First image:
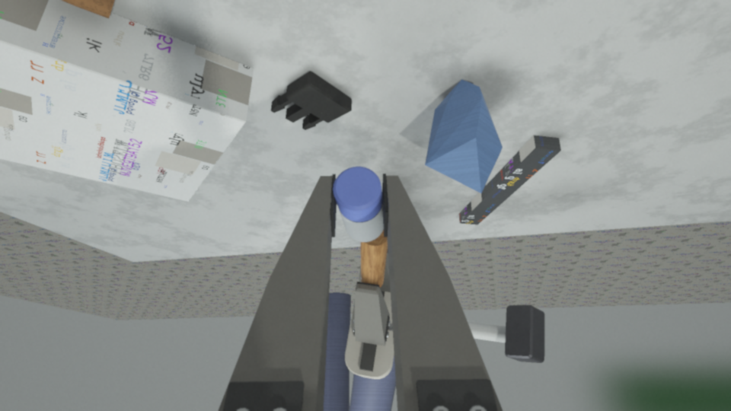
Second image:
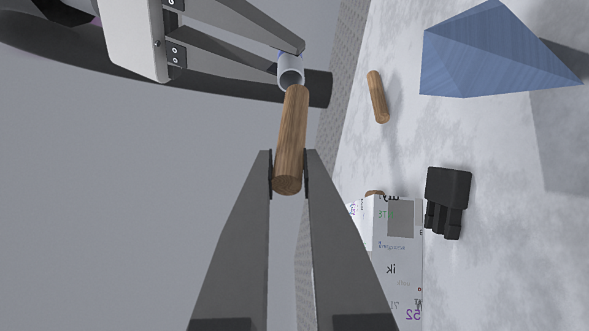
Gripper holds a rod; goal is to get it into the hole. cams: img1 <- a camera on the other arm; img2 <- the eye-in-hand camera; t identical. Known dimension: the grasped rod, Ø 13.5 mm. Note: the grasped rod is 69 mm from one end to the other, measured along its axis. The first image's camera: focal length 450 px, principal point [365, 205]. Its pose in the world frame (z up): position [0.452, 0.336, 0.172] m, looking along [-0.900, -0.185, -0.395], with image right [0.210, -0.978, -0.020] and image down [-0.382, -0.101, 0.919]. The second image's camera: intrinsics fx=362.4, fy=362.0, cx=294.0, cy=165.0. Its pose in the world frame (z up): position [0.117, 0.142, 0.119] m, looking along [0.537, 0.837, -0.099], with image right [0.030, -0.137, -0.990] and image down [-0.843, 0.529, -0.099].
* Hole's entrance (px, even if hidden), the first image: [364, 222]
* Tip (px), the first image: [374, 232]
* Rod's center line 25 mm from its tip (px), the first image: [373, 252]
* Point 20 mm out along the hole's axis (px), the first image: [367, 237]
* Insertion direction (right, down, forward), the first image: [-0.07, -0.38, -0.92]
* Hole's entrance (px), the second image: [291, 81]
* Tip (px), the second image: [297, 94]
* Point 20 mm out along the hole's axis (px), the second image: [291, 98]
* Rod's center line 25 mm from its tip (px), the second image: [294, 121]
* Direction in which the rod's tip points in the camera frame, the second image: [0.08, -0.70, 0.71]
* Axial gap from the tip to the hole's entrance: 21 mm
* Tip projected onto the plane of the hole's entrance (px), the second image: [296, 76]
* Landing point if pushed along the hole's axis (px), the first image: [372, 216]

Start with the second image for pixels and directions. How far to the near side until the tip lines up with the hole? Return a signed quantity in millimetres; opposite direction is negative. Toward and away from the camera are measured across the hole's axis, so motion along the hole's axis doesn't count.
-3

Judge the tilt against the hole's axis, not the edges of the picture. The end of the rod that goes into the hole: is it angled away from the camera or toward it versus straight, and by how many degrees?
Toward the camera, 3°

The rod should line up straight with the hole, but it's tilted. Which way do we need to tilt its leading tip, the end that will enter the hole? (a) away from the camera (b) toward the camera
a
